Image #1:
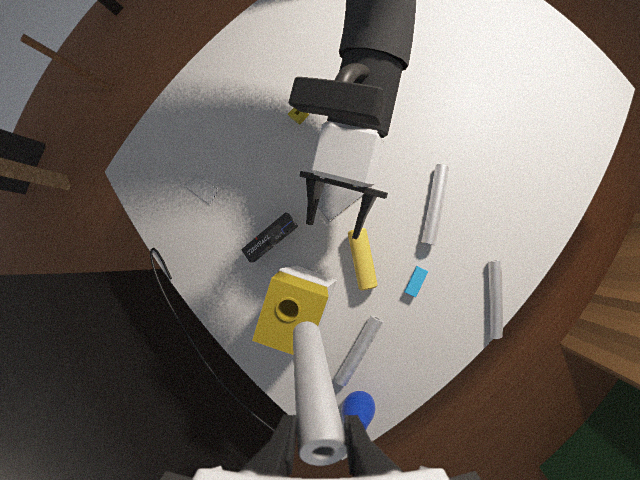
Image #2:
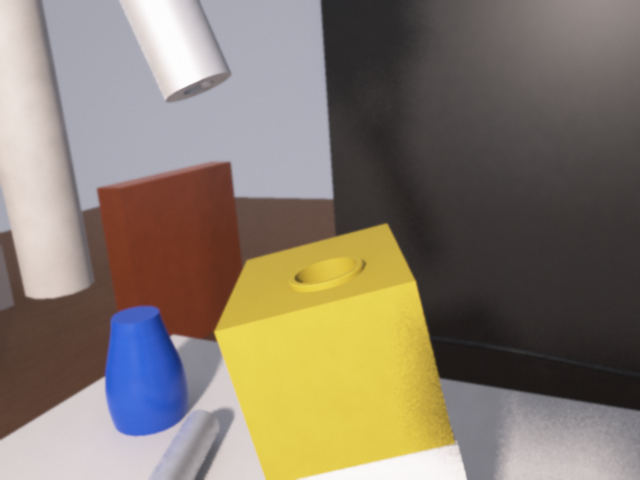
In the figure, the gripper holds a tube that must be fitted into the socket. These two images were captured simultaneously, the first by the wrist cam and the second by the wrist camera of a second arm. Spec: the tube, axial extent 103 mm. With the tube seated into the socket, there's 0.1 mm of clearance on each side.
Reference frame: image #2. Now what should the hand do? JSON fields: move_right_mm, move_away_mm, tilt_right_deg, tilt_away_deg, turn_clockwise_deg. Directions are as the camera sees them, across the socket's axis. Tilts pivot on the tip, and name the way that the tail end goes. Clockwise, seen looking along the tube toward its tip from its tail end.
{"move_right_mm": 19.0, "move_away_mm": 2.7, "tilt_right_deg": 7, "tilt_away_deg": -6, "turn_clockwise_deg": 0}

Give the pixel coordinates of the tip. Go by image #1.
[306, 333]

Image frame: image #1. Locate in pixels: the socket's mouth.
[288, 309]

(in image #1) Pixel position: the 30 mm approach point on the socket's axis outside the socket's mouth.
[283, 319]

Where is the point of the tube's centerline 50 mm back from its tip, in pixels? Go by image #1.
[312, 376]

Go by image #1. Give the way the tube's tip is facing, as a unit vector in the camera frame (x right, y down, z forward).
[-0.10, -0.13, 0.99]

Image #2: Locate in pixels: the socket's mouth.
[325, 269]

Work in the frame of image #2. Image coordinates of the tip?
[198, 87]

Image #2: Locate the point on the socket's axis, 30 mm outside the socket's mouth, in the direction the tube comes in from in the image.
[297, 171]

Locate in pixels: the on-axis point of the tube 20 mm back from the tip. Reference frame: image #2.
[166, 14]

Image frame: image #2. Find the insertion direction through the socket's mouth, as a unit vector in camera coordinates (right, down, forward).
[0.27, 0.93, 0.23]

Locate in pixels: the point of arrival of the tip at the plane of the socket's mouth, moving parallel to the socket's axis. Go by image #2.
[263, 291]

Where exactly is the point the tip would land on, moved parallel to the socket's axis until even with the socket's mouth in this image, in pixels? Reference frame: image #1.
[309, 311]
